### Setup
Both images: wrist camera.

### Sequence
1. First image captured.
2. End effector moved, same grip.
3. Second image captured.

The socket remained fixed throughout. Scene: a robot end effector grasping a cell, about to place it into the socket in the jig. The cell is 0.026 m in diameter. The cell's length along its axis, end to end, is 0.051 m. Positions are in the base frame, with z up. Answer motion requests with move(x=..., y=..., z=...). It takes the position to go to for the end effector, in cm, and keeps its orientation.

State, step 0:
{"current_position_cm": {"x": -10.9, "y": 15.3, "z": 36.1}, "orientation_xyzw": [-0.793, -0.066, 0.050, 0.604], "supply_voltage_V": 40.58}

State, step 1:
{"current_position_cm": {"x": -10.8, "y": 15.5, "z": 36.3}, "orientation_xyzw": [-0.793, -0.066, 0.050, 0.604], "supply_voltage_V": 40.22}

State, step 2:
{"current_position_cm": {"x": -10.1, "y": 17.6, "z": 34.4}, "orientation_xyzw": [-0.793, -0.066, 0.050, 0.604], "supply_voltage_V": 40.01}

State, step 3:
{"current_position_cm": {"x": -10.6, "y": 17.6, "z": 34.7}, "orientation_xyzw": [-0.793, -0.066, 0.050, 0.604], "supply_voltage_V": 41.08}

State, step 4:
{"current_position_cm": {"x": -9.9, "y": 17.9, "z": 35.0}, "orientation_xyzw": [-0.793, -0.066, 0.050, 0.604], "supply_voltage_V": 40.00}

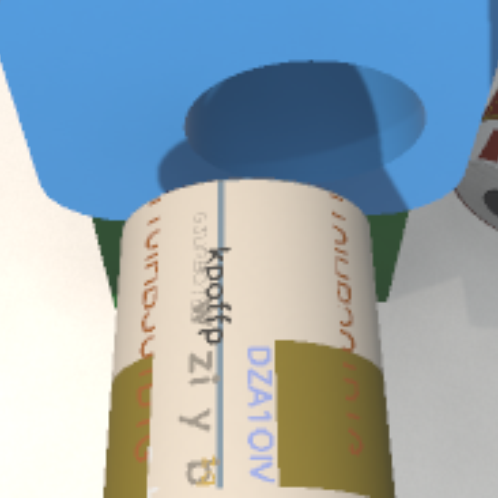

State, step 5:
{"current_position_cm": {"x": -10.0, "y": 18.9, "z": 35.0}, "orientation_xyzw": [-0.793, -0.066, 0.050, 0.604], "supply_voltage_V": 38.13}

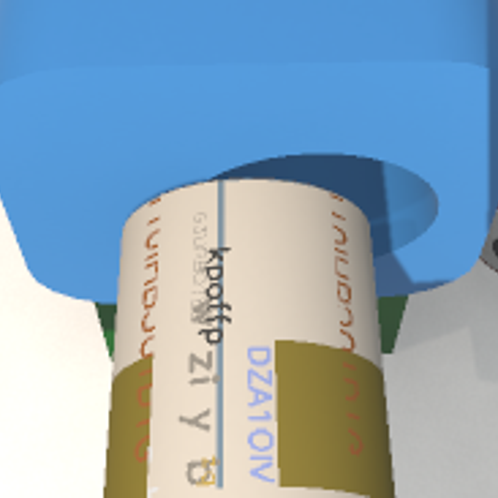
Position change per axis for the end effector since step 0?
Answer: {"x": 0.9, "y": 3.6, "z": -1.1}
